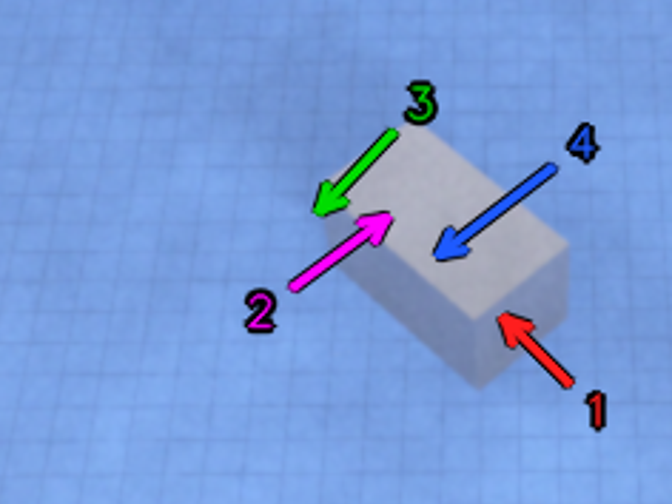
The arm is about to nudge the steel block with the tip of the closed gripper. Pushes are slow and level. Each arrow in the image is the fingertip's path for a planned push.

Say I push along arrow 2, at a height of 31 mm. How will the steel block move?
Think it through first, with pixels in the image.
The push goes from (293, 287) to (386, 218).
In the image, it goes mostly right.
The center of mass is at (445, 253). Projected to the push's height, it's at (444, 241).
The push's line passes above the center of mass.
Pushing right, above the center of mass, turns it clockwise.
Answer: It slides, and turns clockwise by about 25° (seen from above).
